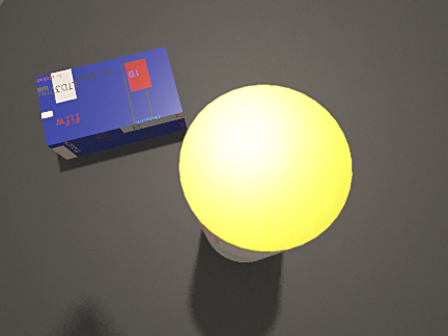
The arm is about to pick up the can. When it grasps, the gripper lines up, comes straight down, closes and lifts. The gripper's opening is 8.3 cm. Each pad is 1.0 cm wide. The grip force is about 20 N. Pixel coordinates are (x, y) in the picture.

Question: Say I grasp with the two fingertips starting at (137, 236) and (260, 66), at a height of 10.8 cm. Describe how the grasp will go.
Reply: It slips out as the fingers close.
